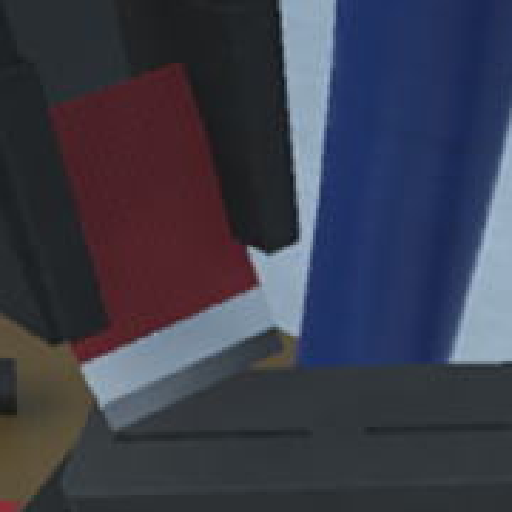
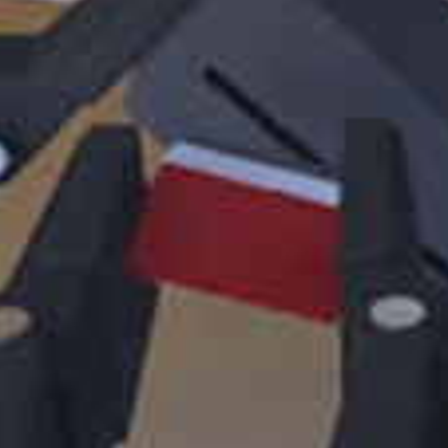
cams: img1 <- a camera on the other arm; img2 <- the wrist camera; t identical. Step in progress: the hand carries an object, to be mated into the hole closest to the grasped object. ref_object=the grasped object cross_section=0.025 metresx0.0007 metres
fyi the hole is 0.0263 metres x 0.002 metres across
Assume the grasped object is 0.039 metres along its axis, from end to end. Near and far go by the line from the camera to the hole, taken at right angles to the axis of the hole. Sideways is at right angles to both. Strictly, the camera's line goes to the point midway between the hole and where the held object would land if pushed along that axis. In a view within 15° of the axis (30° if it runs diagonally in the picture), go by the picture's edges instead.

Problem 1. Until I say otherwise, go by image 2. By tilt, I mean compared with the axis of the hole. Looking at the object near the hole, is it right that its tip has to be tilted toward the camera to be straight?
Yes
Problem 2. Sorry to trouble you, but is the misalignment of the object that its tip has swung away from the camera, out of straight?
Yes
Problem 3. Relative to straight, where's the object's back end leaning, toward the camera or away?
It's leaning toward the camera.
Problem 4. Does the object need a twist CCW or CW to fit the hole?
It needs a 31° twist CW.
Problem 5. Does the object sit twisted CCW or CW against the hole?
It sits twisted 31° CCW.
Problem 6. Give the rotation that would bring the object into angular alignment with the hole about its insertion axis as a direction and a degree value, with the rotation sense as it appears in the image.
clockwise 31 deg
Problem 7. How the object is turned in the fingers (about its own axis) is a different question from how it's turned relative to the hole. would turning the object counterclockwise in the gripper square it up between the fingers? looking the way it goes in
yes
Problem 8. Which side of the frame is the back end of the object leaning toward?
Left
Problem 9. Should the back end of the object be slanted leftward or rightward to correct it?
It should be slanted rightward.
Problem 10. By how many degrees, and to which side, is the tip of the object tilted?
7° to the right
